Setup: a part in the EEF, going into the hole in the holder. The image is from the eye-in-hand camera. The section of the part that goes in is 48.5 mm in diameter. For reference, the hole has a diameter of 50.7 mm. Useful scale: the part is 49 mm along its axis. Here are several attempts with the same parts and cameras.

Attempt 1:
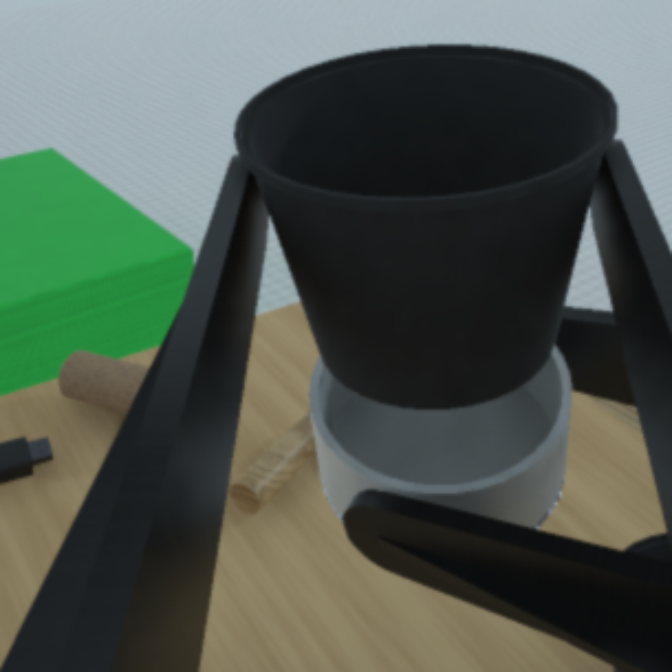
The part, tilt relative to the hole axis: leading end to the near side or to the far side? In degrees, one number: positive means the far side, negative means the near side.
-7
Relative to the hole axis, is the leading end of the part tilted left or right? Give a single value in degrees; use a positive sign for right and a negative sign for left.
1
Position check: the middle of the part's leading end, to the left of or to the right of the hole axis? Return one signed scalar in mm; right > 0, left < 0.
-0.4
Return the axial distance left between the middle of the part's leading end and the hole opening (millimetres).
11.8 mm

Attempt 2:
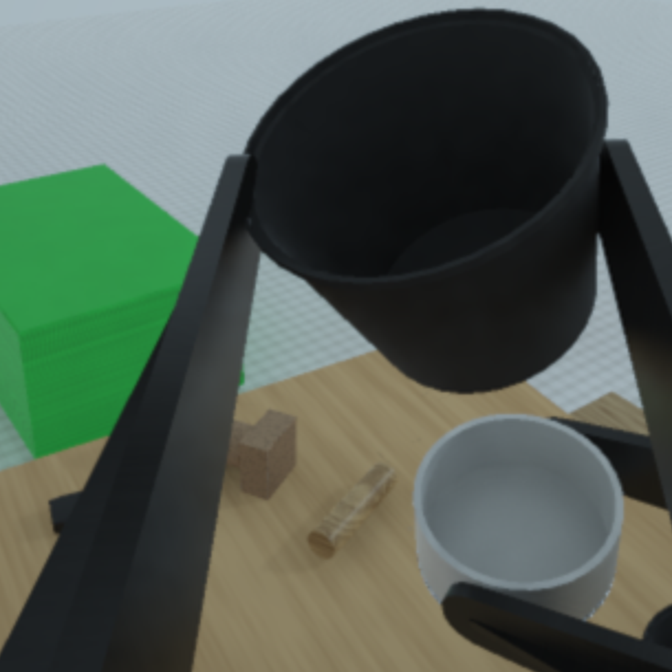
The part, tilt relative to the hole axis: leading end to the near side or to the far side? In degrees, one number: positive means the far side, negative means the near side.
11
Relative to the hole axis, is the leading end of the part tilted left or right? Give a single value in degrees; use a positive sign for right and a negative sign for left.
14
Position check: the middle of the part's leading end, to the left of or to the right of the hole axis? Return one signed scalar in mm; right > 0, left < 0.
-9.0
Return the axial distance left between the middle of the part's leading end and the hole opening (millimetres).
74.6 mm

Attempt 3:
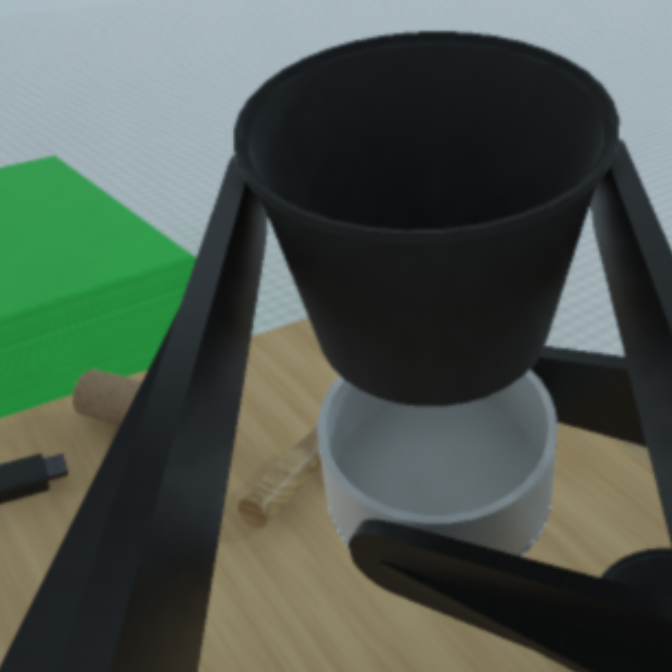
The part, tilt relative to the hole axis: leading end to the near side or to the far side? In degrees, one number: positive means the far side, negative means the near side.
0
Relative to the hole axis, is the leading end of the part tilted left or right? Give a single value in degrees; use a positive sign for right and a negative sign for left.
0
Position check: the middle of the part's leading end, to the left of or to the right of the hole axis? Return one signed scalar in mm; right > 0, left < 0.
0.0
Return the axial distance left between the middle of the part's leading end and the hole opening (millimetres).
31.8 mm

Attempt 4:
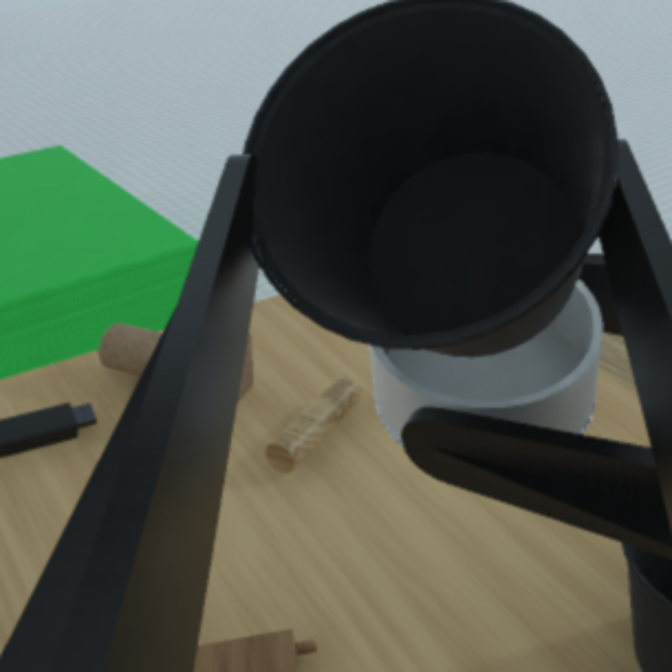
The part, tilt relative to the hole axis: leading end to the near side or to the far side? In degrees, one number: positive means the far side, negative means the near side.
31
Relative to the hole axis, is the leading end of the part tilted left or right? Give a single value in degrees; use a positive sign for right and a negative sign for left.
11
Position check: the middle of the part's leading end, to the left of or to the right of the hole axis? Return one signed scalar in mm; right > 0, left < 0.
-2.6
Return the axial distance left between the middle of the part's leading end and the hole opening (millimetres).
21.0 mm

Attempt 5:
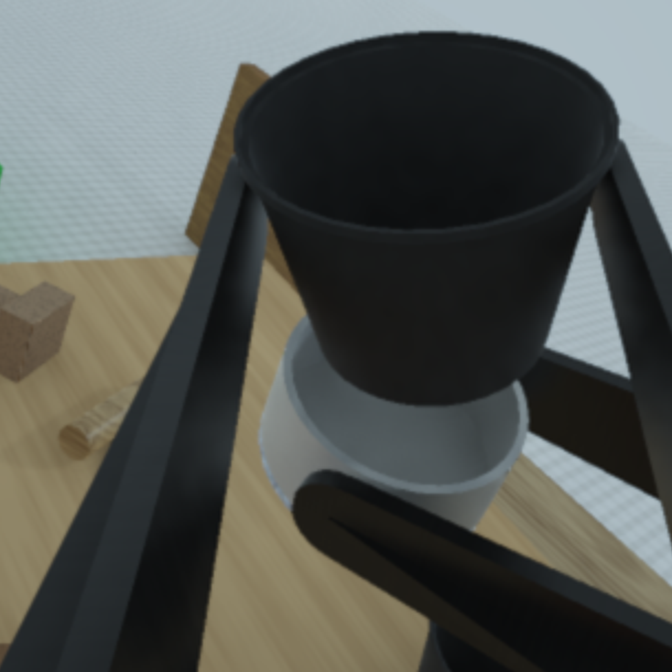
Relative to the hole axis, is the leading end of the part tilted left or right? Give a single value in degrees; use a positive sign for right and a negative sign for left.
19
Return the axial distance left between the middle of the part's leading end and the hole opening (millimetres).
14.9 mm

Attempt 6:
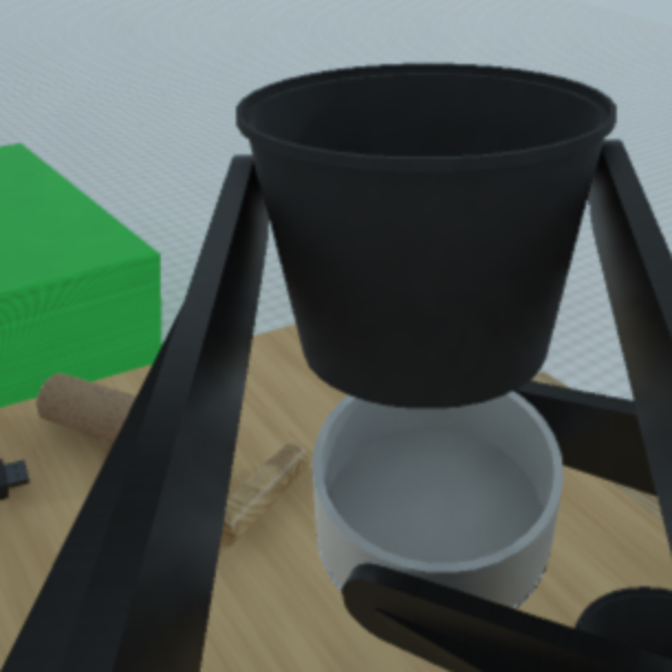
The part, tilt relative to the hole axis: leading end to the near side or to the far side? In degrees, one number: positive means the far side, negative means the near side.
-15
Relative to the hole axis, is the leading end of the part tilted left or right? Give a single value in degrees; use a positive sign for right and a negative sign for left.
2
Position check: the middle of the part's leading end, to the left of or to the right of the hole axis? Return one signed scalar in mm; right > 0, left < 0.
-3.8
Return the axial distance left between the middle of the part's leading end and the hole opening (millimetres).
33.7 mm

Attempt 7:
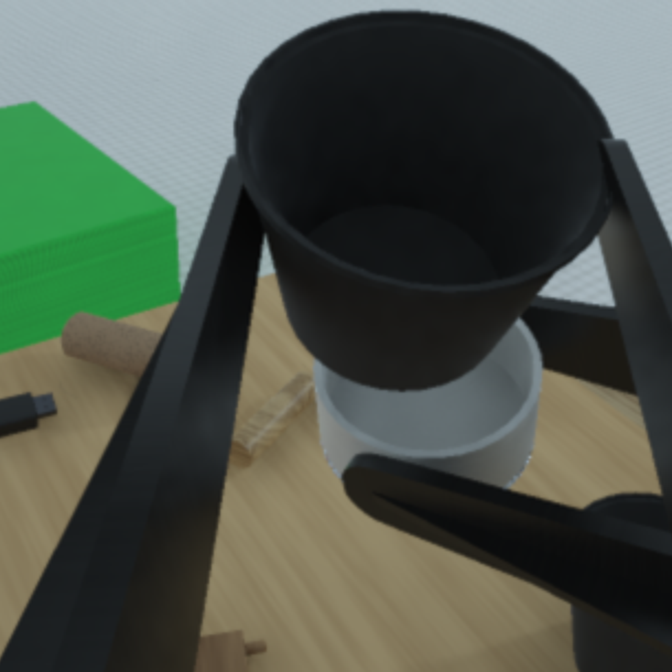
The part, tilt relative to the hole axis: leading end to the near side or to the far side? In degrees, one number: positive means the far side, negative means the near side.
11
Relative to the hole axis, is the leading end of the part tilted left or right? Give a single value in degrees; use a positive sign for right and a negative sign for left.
-8
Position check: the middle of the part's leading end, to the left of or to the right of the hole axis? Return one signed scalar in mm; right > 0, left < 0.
-7.2
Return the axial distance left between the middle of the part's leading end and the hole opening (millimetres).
28.7 mm

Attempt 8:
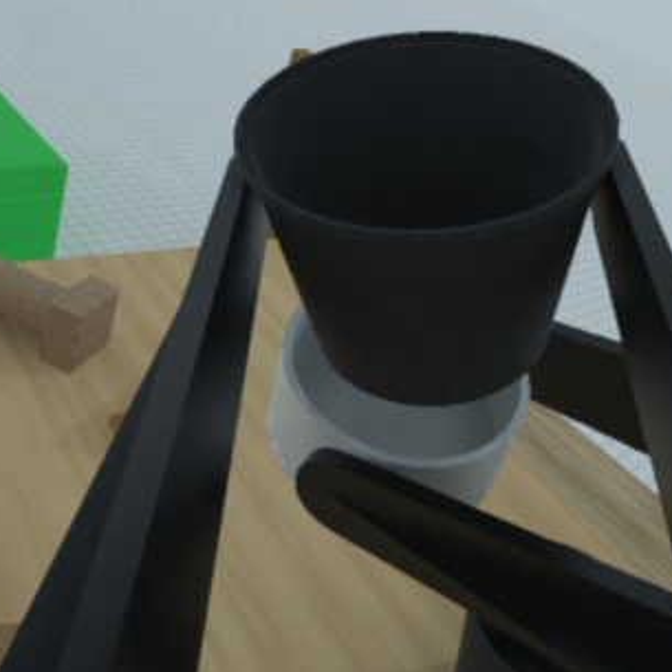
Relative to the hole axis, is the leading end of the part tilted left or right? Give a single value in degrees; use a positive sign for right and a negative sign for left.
15
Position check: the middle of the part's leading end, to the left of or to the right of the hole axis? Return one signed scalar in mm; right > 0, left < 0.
2.0
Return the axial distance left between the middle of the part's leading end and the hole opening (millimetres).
12.9 mm
